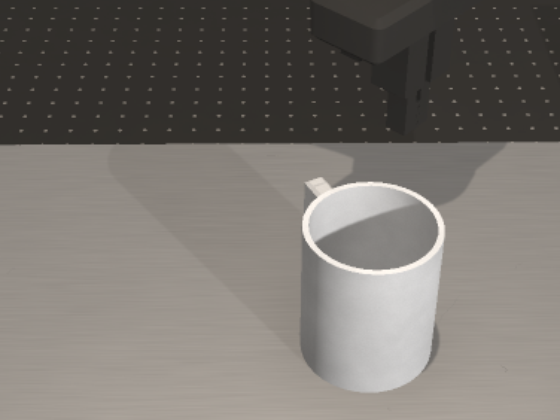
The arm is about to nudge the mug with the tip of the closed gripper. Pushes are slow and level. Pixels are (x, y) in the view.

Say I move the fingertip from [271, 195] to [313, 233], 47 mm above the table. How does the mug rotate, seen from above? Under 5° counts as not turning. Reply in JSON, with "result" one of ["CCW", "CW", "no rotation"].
{"result": "no rotation"}
